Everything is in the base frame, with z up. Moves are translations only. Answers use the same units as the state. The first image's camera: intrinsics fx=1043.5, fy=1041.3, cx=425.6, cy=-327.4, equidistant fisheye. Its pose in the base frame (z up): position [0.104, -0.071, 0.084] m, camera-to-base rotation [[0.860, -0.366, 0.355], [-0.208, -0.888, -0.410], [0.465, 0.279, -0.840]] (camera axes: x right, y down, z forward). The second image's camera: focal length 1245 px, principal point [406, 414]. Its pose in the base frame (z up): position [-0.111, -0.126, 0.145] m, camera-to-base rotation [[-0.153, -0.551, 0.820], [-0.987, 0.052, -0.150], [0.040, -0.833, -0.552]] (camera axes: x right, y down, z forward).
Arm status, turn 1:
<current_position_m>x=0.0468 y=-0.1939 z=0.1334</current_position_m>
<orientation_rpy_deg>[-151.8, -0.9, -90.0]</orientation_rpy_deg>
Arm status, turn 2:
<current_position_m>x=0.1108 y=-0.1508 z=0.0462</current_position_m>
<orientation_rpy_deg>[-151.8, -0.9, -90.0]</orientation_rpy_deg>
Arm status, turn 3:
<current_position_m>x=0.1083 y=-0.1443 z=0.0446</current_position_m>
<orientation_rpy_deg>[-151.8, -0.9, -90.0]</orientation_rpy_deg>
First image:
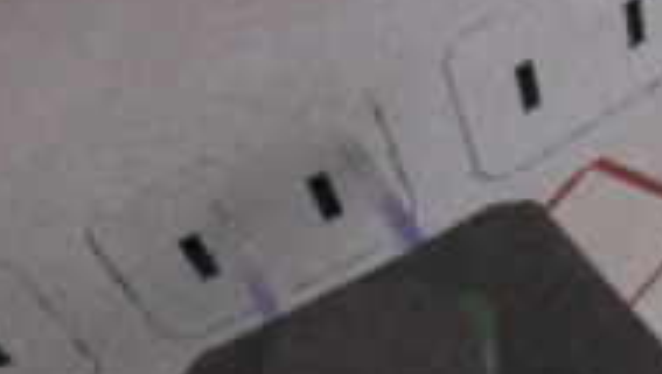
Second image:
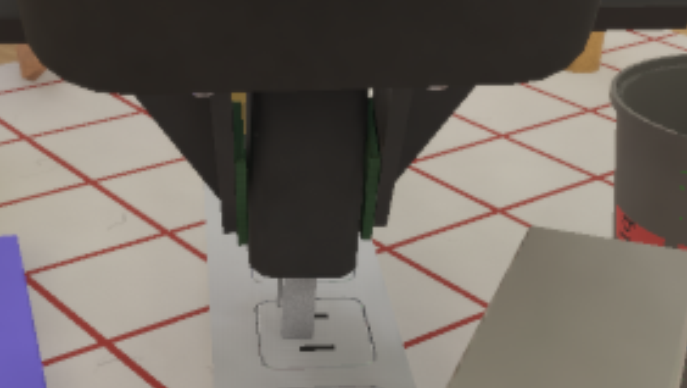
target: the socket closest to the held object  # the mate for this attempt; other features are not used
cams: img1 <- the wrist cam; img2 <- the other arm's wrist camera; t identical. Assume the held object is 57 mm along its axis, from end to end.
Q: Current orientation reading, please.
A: [-151.8, -0.9, -90.0]
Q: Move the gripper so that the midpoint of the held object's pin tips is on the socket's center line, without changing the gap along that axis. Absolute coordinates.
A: x=0.1045 y=-0.1479 z=0.0446
